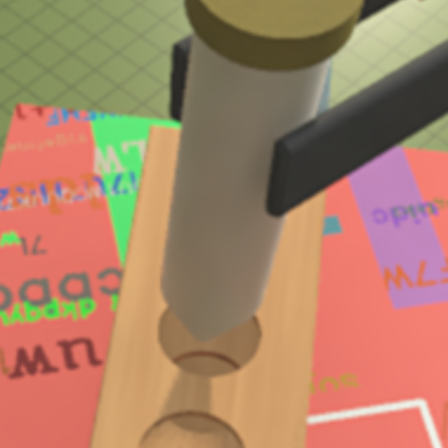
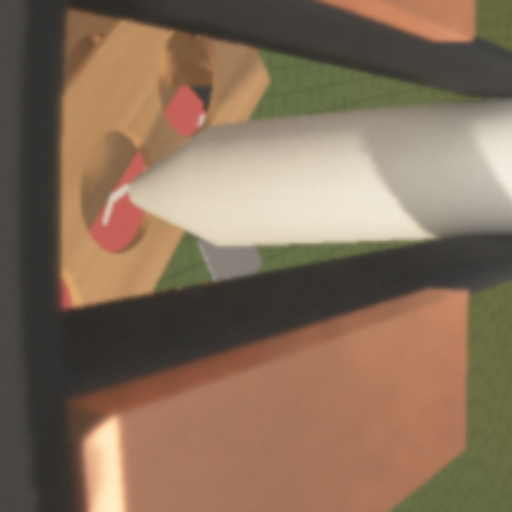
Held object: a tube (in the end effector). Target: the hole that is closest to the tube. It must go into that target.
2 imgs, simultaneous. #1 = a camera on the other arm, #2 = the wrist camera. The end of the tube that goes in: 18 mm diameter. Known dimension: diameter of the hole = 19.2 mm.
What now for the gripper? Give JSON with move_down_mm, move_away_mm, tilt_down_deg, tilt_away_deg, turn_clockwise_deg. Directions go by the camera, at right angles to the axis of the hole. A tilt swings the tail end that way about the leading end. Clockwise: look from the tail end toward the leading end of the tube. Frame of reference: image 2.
{"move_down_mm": 0.2, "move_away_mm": -1.7, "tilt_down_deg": 5, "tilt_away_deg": 0, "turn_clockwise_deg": 0}
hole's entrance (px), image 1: (209, 332)
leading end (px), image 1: (203, 330)
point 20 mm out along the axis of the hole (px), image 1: (215, 268)
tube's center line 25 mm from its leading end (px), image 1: (218, 256)
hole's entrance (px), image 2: (120, 191)
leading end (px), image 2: (137, 191)
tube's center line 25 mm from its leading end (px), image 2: (272, 181)
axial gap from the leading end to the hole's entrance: 0.0022 m
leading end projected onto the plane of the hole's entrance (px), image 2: (126, 190)
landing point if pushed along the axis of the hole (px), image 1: (202, 337)
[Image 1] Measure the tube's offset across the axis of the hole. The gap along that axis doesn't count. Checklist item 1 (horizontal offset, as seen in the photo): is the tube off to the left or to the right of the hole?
Left
